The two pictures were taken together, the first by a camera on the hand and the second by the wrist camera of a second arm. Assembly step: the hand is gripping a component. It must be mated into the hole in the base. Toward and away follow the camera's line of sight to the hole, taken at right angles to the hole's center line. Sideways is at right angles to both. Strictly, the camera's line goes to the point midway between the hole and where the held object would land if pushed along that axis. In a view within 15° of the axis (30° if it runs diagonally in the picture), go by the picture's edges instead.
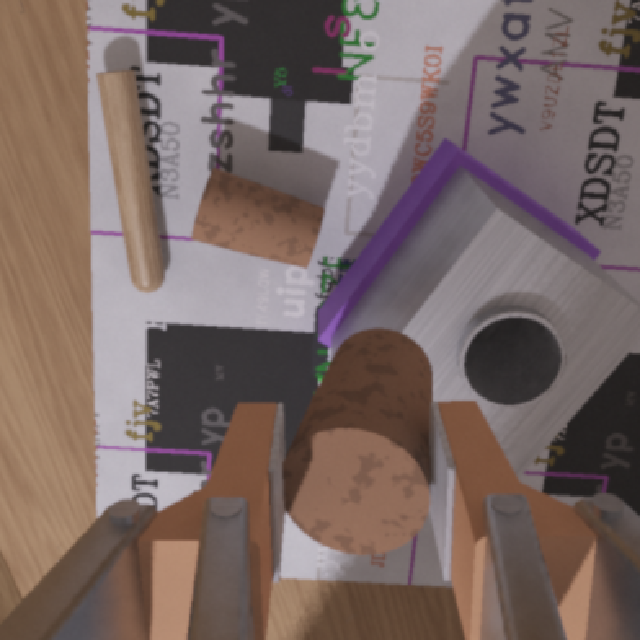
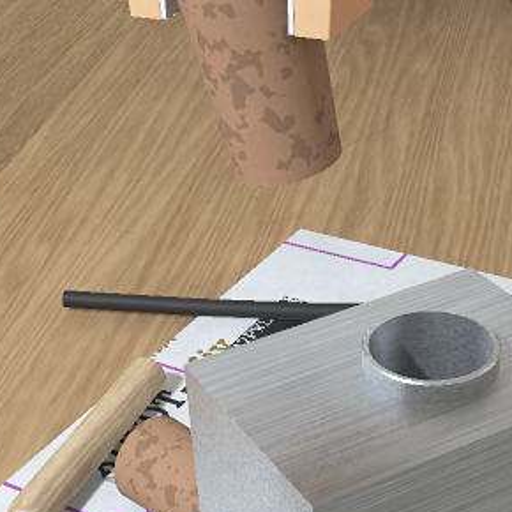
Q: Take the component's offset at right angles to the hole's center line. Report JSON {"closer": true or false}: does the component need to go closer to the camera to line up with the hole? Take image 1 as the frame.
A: {"closer": false}

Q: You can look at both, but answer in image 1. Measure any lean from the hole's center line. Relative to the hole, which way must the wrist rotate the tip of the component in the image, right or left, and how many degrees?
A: Left, 11 degrees

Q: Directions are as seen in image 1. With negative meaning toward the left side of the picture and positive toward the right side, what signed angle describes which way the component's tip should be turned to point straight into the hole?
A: -11°

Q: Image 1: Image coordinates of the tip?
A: [381, 373]

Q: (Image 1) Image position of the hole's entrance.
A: [512, 361]

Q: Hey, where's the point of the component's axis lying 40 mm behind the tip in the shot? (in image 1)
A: [357, 475]

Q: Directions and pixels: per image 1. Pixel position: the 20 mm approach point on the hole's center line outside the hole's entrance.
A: [530, 394]

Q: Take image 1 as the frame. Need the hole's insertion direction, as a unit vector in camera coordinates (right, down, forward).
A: [-0.01, -0.30, 0.96]

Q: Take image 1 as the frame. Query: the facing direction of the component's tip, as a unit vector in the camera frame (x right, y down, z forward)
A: [0.18, -0.35, 0.92]

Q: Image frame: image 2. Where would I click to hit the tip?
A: [289, 161]

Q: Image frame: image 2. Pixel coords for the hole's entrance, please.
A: [431, 344]

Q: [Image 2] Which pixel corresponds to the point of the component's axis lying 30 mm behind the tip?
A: [256, 35]

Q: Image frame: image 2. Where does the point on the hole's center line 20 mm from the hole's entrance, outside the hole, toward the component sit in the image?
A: [433, 267]

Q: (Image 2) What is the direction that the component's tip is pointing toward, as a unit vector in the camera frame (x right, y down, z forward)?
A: [0.24, 0.79, 0.56]

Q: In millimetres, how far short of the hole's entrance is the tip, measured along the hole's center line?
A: 32.5 mm

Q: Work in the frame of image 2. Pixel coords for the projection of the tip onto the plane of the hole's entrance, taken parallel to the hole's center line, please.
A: [294, 283]

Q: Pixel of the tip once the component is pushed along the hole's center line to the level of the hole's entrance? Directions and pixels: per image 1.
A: [373, 322]

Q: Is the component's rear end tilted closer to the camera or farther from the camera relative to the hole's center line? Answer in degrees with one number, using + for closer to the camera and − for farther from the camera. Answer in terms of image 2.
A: -1

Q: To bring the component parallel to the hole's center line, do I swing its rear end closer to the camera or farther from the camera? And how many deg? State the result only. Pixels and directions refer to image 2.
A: closer, 1°
